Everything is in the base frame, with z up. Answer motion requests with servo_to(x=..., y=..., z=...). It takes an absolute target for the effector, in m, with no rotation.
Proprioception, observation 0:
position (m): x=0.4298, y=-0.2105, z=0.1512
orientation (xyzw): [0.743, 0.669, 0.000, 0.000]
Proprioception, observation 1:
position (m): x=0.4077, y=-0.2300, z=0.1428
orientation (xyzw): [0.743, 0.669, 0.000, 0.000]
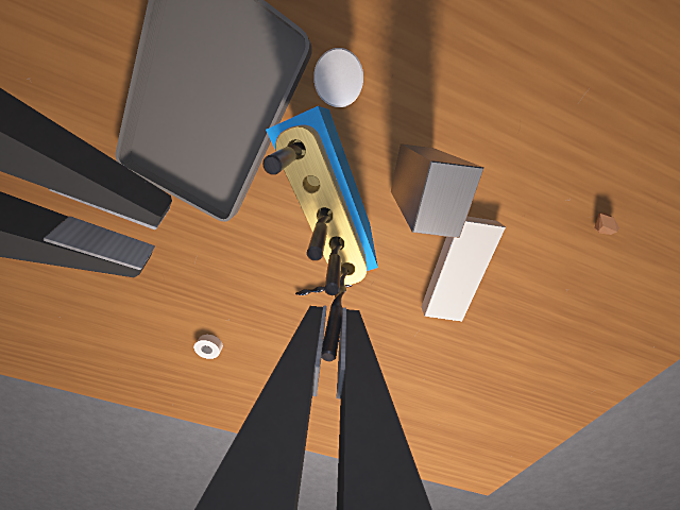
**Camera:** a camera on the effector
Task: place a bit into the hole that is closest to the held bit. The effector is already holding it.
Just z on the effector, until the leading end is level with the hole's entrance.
servo_to(x=0.4077, y=-0.2300, z=0.1412)
